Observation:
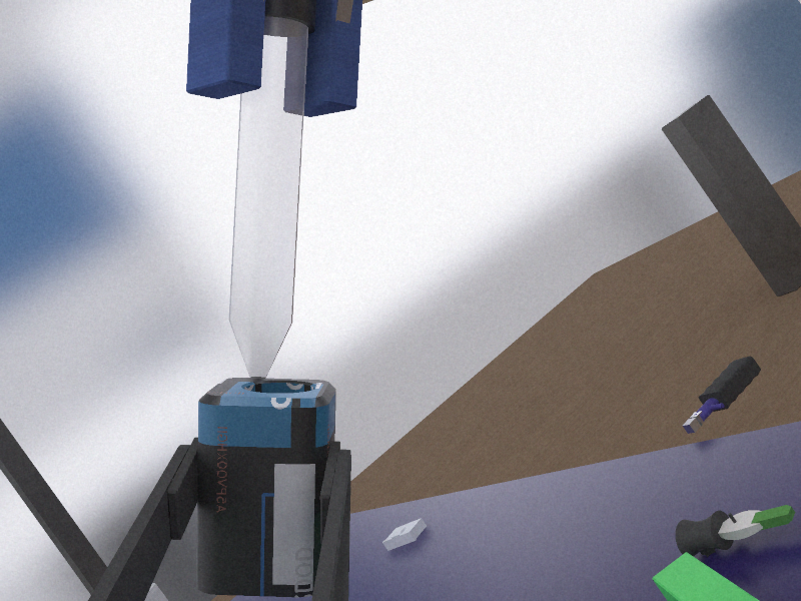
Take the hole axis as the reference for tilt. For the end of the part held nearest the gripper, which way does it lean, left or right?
right
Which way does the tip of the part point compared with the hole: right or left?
Left
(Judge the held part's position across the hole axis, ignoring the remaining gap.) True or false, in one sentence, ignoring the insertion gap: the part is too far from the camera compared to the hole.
True, it is too far from the camera.
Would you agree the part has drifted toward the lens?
No
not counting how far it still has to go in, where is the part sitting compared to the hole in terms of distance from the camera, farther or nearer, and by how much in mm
farther, 11 mm
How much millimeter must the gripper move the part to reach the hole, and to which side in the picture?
6 mm to the right
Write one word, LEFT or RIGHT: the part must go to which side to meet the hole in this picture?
RIGHT
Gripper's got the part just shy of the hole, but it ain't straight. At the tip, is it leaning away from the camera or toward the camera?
Toward
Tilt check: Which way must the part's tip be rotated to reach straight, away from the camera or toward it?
The tip must be rotated 1.8° away from the camera.
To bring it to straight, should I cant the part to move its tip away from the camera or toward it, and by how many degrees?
Tip away from the camera, 1.8°
